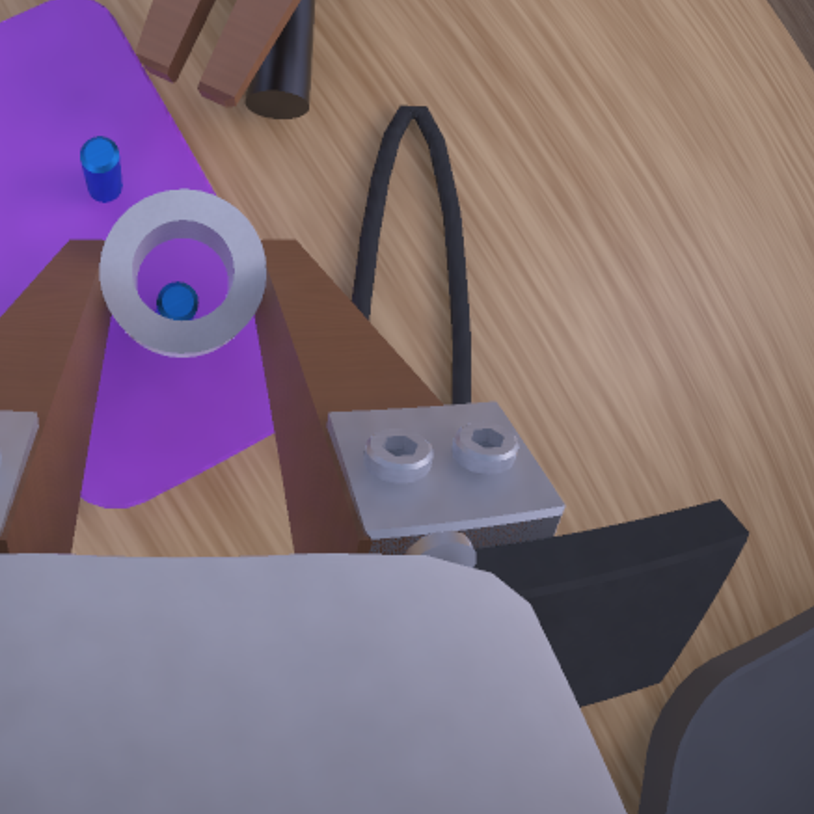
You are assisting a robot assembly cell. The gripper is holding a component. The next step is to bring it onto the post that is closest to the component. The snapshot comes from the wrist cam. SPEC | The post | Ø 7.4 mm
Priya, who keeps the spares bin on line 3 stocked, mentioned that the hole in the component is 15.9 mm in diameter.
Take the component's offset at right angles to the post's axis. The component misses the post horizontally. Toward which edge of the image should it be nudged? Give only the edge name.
left

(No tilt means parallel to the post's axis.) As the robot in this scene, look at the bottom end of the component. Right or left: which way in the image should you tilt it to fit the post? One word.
left

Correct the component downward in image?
Yes

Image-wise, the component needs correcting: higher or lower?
Lower
